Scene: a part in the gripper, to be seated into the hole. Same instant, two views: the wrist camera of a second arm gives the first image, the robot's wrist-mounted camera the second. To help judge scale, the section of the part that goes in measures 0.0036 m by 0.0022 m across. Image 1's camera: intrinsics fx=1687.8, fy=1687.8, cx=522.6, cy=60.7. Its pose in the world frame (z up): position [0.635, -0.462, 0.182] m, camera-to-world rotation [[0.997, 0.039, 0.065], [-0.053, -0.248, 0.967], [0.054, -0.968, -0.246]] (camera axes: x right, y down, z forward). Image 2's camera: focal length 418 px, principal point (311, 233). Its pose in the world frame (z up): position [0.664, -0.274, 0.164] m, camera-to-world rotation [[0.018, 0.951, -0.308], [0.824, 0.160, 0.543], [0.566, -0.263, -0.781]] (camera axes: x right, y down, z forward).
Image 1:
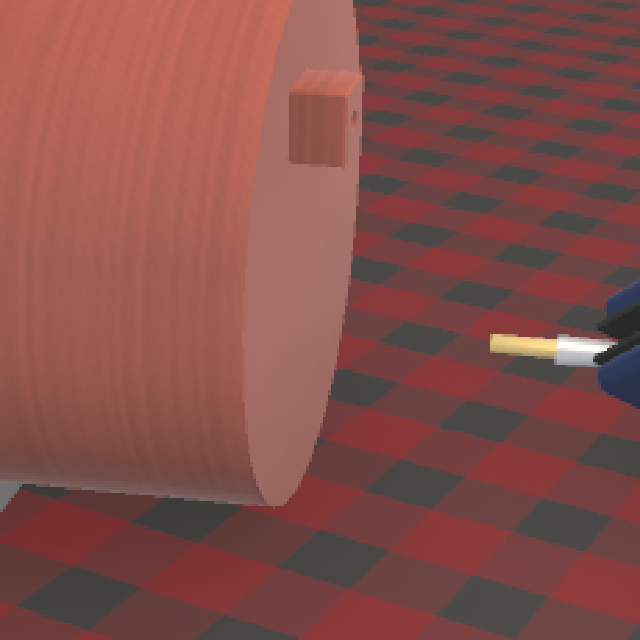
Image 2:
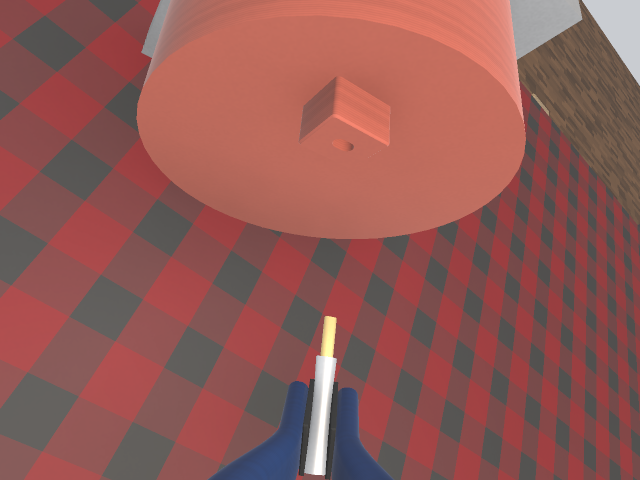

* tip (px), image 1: (490, 342)
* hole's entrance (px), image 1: (354, 119)
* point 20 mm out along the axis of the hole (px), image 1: (495, 130)
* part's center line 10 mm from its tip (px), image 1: (550, 348)
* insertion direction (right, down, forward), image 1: [-0.99, -0.07, 0.07]
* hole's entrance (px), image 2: (343, 145)
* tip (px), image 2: (330, 317)
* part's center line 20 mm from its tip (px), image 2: (323, 391)
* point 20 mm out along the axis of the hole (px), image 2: (334, 254)
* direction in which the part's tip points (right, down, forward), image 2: [0.12, -0.91, 0.39]
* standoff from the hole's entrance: 18.0 mm
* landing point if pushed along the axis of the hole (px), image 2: (335, 258)
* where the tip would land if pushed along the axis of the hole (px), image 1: (384, 333)
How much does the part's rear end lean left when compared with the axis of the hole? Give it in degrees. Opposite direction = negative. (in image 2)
1
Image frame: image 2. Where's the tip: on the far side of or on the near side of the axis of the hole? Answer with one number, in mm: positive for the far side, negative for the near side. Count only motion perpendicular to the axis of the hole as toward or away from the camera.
59.1
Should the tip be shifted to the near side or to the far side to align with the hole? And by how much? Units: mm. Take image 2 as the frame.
near side, 59.1 mm
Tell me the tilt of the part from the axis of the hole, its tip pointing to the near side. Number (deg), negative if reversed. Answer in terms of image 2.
0
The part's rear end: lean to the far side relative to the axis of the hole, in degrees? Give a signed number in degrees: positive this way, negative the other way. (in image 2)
0
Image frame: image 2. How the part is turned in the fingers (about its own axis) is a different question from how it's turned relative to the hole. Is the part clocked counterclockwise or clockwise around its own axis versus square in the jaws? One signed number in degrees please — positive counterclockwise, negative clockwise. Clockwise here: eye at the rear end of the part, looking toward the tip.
-20
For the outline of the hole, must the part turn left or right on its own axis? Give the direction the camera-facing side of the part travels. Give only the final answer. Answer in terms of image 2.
right
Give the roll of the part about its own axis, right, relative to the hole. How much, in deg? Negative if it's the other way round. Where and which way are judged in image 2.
-16
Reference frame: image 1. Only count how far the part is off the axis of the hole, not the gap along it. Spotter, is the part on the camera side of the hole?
No
